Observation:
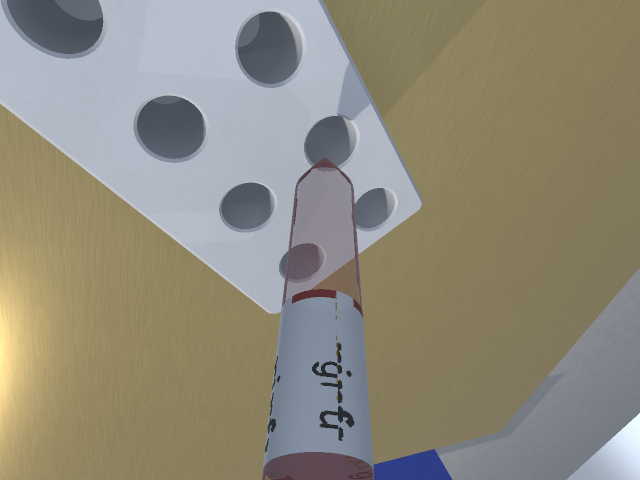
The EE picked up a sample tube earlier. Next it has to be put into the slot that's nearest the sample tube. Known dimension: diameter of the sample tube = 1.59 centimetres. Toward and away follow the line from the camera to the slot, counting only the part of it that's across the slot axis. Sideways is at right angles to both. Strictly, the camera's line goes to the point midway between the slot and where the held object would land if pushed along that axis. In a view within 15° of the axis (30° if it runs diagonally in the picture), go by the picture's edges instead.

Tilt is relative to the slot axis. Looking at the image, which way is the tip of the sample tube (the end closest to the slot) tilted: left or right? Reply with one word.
right
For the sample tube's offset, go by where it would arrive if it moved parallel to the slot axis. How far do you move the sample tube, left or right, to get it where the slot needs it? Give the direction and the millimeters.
5.6 mm right
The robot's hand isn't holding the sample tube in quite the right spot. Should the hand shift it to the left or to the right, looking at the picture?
It should shift it to the right.
